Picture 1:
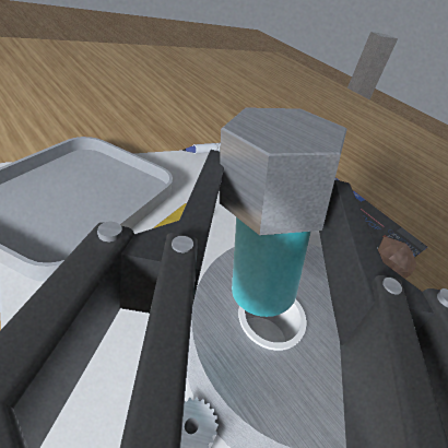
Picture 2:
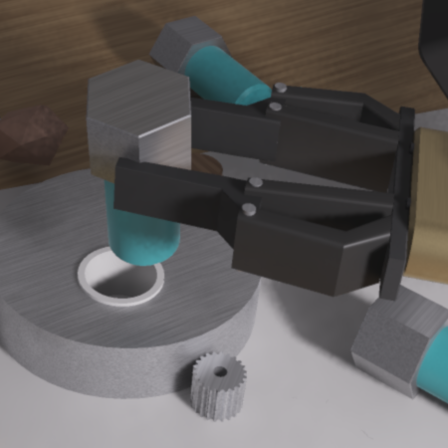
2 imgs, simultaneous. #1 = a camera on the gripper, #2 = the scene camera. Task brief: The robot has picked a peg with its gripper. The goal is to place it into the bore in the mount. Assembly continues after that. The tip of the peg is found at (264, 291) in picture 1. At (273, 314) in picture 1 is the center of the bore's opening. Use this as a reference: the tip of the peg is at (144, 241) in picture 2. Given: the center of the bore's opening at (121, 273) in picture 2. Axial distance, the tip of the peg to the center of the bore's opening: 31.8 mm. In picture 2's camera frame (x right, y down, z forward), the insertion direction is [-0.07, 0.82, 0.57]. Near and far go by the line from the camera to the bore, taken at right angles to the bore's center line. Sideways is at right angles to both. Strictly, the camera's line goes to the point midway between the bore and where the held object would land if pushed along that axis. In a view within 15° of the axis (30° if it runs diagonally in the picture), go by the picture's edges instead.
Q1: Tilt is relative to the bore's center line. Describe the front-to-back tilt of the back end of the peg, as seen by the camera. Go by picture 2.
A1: Leaning toward the camera

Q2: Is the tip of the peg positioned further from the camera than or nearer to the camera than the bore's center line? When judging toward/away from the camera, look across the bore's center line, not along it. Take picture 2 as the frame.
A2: nearer

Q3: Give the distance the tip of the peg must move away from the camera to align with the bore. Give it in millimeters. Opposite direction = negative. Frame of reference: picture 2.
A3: 15.6

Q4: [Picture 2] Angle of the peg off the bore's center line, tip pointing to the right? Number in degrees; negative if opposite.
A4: 4

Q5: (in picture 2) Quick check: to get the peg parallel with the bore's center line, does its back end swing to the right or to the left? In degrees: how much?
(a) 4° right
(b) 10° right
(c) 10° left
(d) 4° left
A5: a
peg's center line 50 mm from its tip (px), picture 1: (277, 199)
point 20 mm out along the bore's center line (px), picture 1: (284, 291)
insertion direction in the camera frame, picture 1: [-0.26, 0.78, 0.56]
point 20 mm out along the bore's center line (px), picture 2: (123, 238)
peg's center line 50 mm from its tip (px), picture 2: (140, 152)
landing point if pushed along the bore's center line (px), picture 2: (140, 299)
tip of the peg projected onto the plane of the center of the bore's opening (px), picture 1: (247, 331)

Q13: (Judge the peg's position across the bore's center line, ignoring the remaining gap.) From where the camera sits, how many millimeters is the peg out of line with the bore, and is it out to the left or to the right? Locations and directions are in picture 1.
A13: 8.6 mm, to the left
